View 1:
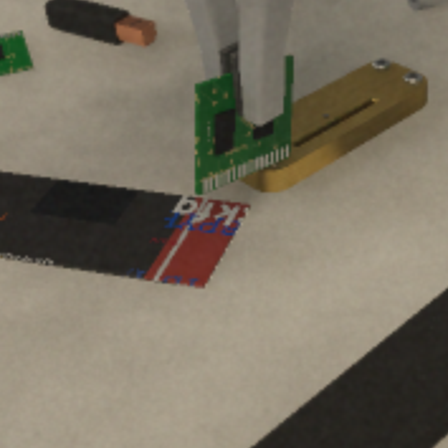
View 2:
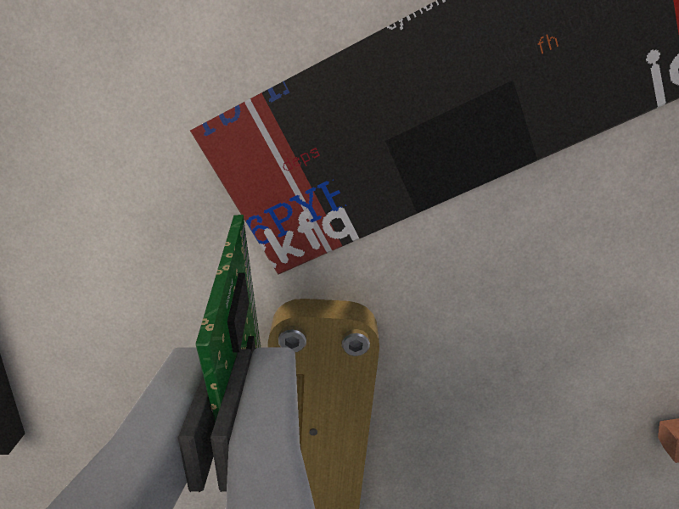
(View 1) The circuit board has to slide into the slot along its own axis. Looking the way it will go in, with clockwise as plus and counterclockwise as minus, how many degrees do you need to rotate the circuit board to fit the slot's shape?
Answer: +4°
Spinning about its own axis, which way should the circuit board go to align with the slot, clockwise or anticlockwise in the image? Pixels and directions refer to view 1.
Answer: It should go clockwise.
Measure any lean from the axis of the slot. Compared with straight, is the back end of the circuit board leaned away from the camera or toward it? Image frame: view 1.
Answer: Away from the camera
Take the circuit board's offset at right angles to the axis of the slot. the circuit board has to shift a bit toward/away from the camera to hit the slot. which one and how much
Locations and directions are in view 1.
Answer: away, 35.2 mm
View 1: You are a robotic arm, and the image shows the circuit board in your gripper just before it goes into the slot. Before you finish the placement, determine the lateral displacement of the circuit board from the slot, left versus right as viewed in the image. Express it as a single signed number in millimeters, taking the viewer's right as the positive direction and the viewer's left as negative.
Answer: -26.8 mm
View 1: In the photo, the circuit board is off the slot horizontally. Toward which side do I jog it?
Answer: The right side
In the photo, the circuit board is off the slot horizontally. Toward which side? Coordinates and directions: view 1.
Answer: The left side
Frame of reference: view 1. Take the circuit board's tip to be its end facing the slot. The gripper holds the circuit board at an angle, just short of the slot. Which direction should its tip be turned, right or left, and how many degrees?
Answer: Right, 6 degrees
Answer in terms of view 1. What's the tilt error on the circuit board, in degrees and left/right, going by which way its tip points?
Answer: 6° left
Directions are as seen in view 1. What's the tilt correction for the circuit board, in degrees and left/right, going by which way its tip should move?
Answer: 6° right
